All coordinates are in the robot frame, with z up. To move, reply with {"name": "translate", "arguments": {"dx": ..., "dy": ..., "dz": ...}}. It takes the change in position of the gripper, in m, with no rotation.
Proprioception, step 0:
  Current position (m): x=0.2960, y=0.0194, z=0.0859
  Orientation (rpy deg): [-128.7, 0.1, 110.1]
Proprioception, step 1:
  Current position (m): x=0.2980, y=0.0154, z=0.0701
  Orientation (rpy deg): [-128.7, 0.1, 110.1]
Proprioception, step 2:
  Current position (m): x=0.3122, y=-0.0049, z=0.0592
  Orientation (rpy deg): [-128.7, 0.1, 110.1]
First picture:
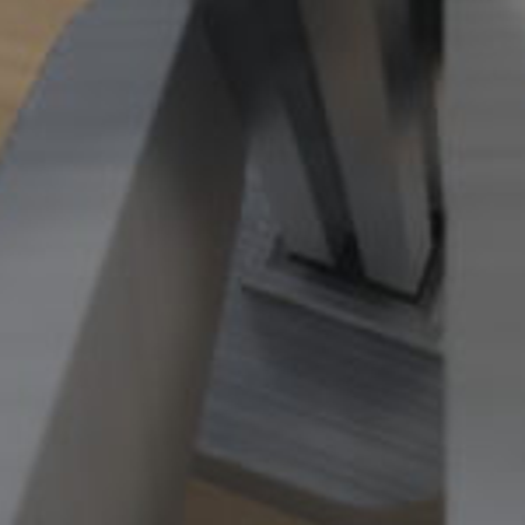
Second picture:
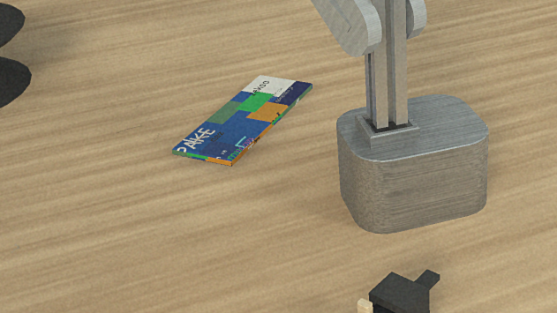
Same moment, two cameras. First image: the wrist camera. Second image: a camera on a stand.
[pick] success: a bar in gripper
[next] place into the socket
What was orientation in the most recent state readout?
[-128.7, 0.1, 110.1]
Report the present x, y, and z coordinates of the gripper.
x=0.3122, y=-0.0049, z=0.0592
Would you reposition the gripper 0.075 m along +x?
{"name": "translate", "arguments": {"dx": 0.0750, "dy": 0.0000, "dz": 0.0000}}
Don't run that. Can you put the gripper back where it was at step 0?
{"name": "translate", "arguments": {"dx": -0.0162, "dy": 0.0243, "dz": 0.0267}}
